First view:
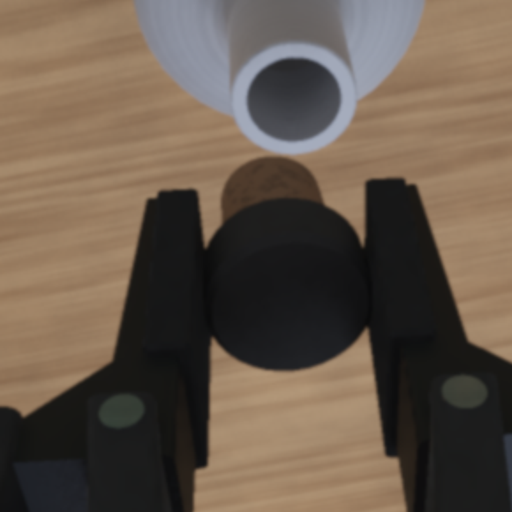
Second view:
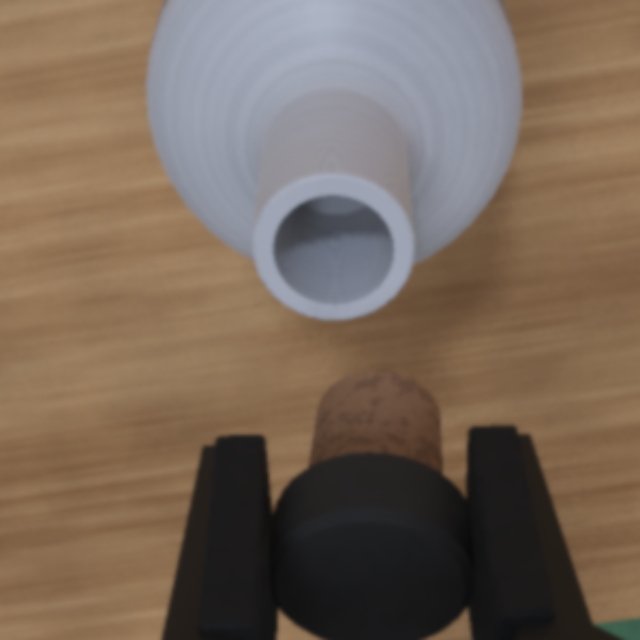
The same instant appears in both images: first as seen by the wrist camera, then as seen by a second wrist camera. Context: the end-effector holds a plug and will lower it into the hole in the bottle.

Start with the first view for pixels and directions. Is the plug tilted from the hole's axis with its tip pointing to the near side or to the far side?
far side

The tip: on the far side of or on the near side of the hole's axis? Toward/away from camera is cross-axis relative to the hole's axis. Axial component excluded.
near side

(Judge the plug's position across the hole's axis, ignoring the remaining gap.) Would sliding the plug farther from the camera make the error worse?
No

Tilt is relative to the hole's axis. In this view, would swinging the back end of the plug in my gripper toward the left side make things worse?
No

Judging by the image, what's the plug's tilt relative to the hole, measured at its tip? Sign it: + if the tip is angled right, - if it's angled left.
-3°
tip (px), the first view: (270,200)
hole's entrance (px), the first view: (294,100)
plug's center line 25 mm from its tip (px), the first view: (289,298)
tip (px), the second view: (378,418)
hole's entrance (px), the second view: (333,251)
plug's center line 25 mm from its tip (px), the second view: (370,571)
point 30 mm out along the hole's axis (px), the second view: (332,376)
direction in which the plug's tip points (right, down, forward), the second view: [0.03, -0.74, 0.67]
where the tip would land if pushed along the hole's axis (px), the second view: (373,270)
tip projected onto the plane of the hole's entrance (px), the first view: (261,86)
